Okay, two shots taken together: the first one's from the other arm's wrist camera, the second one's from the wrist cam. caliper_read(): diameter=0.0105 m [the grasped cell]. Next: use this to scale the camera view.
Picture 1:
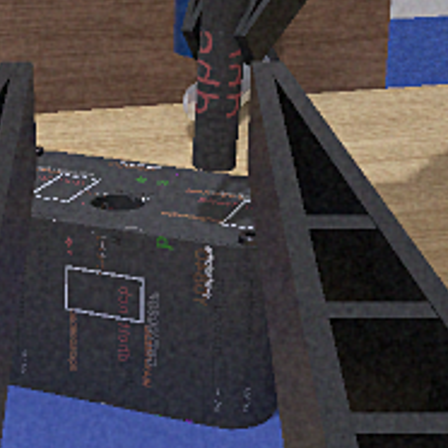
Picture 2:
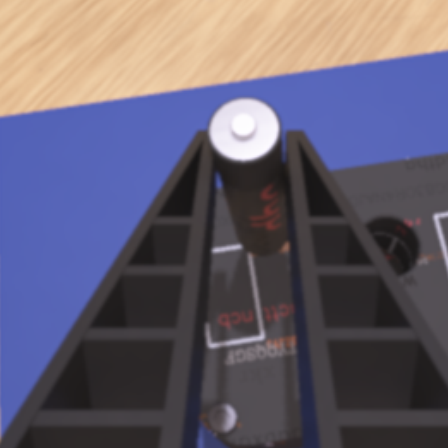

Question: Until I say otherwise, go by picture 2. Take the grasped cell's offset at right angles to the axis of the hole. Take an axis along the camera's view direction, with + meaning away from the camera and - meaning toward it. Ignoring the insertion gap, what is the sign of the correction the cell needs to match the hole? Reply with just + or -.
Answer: +
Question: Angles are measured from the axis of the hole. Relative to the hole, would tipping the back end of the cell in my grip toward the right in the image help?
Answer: Yes
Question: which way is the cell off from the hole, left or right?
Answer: left
